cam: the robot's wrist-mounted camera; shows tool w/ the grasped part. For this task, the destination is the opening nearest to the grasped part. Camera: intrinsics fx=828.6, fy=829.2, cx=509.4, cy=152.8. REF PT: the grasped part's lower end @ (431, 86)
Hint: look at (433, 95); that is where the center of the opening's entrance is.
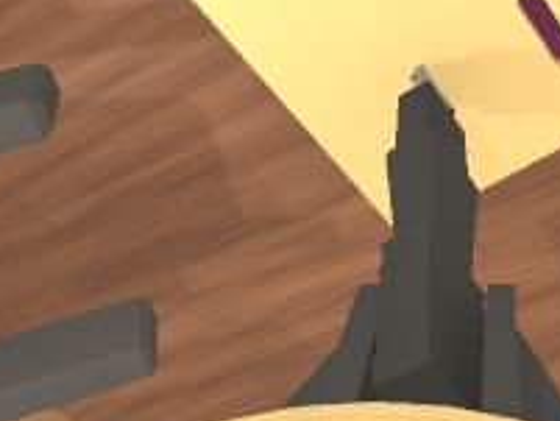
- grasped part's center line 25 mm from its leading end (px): (432, 138)
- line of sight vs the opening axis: 28 deg
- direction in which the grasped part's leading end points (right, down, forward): [-0.09, -0.49, 0.87]
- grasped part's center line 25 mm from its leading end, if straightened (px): (424, 143)

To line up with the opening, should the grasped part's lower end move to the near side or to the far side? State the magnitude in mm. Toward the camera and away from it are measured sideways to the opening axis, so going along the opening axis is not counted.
2 mm to the far side

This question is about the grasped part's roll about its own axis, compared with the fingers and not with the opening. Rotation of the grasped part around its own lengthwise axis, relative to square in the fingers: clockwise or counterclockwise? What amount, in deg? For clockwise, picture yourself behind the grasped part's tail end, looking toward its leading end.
29 deg counterclockwise

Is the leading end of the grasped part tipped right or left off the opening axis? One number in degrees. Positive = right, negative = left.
-3

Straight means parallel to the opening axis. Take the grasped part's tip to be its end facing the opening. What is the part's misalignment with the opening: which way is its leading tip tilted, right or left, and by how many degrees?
Left, 3 degrees

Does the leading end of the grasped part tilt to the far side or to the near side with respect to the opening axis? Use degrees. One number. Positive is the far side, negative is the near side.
3

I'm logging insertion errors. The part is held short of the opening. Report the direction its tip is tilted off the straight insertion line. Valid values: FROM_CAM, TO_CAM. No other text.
FROM_CAM

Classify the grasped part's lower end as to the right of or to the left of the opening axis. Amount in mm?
1 mm left
